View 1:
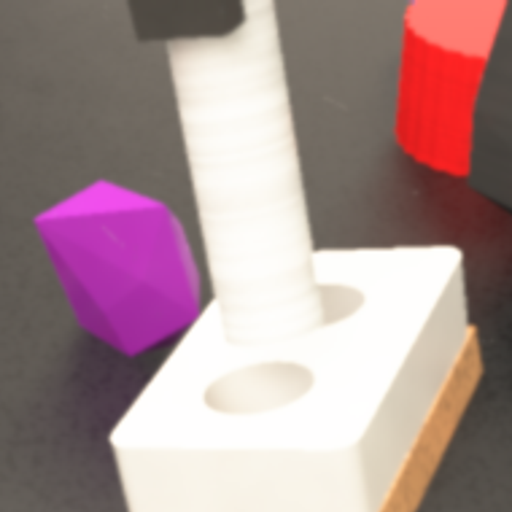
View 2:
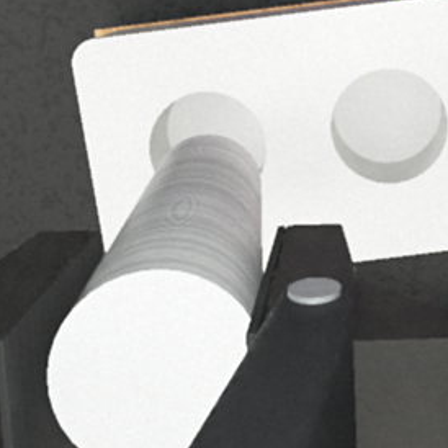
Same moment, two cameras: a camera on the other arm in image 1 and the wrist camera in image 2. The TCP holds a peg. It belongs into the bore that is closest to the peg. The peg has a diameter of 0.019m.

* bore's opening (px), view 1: [258, 387]
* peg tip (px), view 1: [273, 330]
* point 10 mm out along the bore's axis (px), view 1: [249, 339]
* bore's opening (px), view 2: [207, 149]
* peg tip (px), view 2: [208, 186]
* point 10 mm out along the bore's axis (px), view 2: [198, 162]
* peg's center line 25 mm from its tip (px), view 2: [199, 220]
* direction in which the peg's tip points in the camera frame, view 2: [-0.13, -0.08, 0.99]
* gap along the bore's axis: 11 mm
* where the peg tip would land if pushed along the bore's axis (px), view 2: [218, 171]
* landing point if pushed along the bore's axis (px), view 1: [282, 384]
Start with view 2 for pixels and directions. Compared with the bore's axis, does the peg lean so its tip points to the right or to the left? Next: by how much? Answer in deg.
7° left
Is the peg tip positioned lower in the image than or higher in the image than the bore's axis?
lower
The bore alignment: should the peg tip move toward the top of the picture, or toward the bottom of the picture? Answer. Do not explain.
up
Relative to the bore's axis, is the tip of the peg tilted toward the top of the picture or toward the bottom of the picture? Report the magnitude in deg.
4° down
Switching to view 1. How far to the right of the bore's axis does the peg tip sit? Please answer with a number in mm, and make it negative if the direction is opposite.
5
